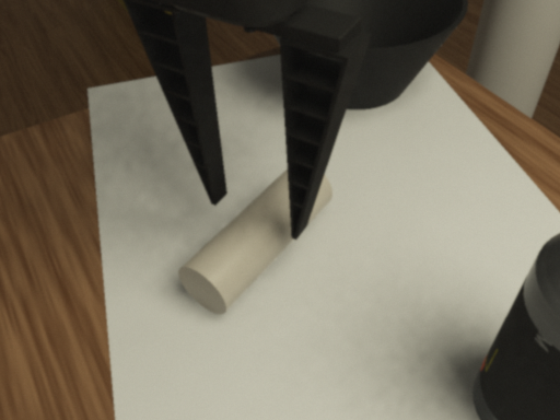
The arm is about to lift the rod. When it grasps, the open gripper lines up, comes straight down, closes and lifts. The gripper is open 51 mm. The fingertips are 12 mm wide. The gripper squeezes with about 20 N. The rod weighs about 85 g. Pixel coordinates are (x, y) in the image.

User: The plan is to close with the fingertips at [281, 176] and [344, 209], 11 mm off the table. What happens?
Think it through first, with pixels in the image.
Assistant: Way in: clear.
The fingers overlap it by 24 mm from their tips.
Width at the pads: 33 mm
Once gripped, the pads press on it head-on.
Weight: about 85 g
Center of mass: [260, 233], 50 mm horizontally from the middle of where it's gripped
The pads can hold that.
Answer: It's held firmly, and lifts cleanly.
